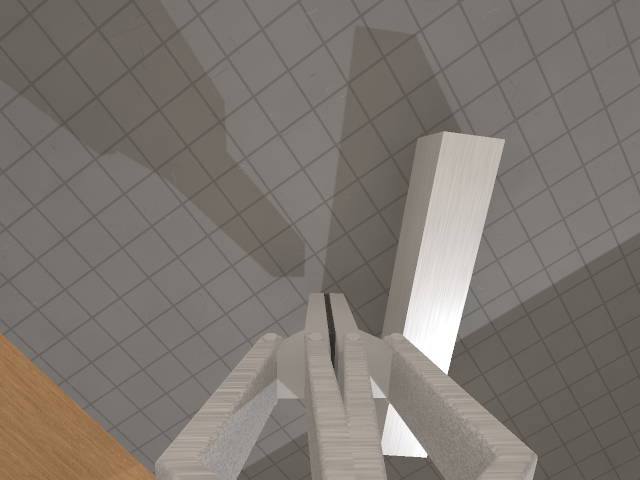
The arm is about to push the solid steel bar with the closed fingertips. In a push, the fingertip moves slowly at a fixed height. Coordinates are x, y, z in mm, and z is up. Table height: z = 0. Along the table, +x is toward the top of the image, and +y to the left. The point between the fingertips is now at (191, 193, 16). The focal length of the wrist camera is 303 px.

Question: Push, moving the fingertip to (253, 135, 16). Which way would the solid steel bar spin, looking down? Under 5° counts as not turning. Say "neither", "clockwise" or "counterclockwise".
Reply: clockwise

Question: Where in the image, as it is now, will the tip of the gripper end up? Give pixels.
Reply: (457, 181)

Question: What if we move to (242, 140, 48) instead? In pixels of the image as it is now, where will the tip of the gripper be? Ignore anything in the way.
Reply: (487, 216)

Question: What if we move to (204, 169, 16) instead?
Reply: (377, 286)
